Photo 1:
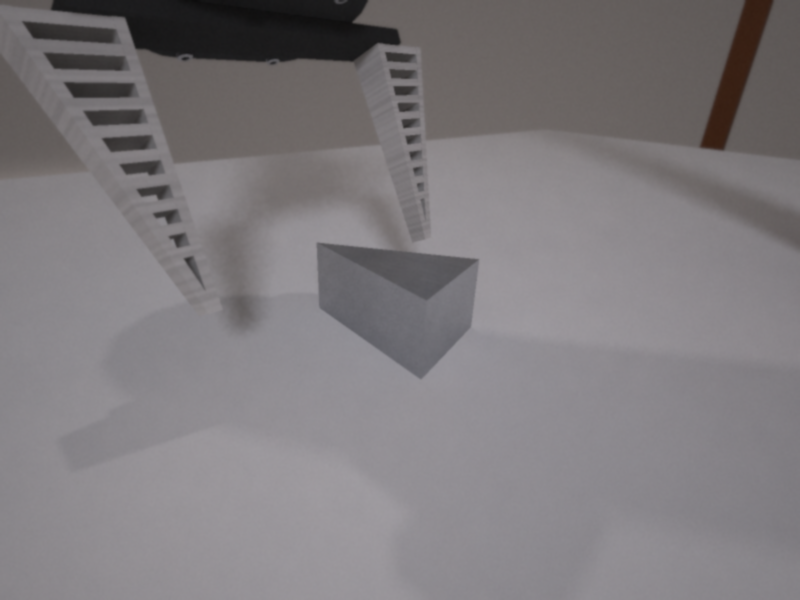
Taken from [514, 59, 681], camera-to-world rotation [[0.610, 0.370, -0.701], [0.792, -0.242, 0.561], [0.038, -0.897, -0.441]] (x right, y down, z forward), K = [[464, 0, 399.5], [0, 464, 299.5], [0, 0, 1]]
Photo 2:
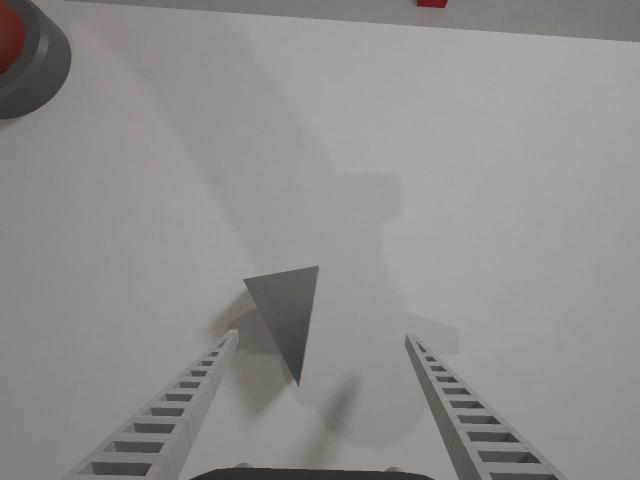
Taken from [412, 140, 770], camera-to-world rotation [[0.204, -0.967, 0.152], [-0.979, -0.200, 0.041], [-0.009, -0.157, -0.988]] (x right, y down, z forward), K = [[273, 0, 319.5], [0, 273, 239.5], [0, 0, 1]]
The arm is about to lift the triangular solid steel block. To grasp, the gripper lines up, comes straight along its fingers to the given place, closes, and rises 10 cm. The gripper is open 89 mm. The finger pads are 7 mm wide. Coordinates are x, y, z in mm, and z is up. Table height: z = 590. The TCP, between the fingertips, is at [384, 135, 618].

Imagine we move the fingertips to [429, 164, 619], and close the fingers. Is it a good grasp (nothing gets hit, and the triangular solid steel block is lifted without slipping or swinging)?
No.
